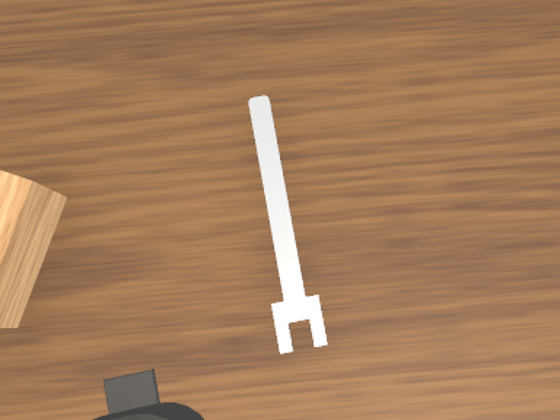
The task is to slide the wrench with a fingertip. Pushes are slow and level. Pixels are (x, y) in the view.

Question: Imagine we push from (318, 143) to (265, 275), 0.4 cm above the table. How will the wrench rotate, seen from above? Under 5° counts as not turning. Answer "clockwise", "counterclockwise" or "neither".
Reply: neither

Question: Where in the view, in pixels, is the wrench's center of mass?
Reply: (282, 232)
